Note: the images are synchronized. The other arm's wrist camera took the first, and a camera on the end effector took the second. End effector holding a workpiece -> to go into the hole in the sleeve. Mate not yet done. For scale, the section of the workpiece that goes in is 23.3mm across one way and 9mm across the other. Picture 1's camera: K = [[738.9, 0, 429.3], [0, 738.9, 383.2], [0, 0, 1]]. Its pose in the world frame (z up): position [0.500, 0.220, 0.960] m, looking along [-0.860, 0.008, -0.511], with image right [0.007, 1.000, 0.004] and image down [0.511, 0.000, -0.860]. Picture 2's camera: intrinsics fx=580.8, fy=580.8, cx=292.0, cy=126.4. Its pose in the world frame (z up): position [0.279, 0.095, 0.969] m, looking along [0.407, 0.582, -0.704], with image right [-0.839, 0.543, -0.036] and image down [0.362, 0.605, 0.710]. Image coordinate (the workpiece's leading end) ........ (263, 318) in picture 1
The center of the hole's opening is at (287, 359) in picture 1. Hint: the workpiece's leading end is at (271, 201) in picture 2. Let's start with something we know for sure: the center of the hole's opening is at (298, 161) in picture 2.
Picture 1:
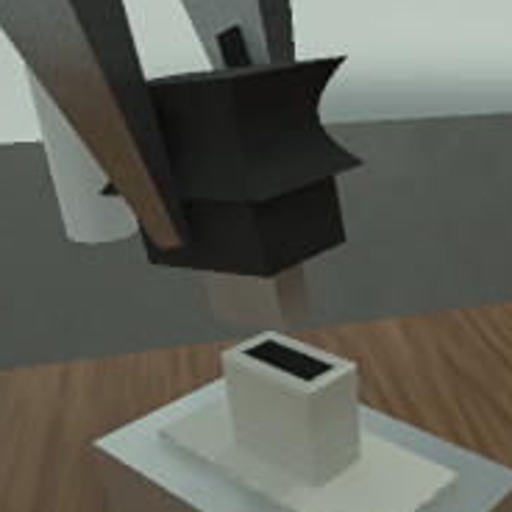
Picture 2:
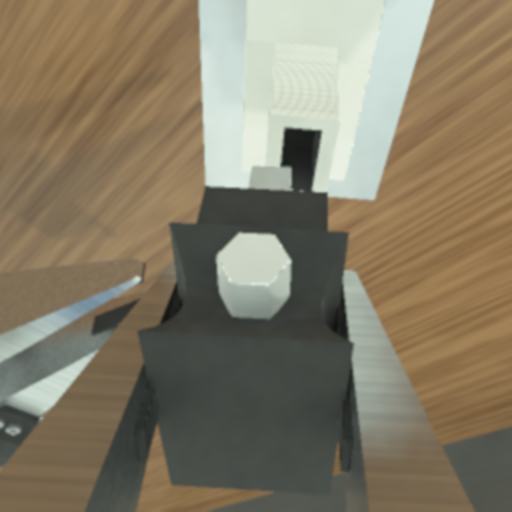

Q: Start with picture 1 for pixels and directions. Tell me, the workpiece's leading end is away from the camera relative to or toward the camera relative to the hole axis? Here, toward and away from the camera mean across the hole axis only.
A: Toward
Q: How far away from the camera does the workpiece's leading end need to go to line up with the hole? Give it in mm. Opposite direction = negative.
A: 4
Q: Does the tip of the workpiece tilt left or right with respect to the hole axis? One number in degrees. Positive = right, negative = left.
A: 6
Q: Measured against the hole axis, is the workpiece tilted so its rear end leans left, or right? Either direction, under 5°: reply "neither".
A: Left
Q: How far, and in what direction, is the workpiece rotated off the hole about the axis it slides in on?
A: 3 degrees counterclockwise
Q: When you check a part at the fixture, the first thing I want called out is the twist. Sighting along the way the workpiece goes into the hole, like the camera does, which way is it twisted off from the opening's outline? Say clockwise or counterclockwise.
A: counterclockwise
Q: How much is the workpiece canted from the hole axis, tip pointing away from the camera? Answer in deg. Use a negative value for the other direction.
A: -6
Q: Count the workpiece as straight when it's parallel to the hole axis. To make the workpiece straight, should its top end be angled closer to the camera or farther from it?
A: It should be angled closer to the camera.
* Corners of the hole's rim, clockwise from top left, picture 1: (241, 352), (269, 339), (336, 366), (308, 382)
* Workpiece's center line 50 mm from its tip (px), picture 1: (207, 88)
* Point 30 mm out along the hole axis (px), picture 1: (275, 242)
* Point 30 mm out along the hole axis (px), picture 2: (295, 264)
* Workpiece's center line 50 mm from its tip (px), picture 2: (249, 410)
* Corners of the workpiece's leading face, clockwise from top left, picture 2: (253, 165), (290, 167), (288, 235), (253, 233)
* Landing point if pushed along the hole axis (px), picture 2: (274, 159)
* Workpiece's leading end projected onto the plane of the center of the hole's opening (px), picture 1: (269, 369)
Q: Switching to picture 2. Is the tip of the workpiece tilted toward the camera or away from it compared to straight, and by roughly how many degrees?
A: Away from the camera, 8°
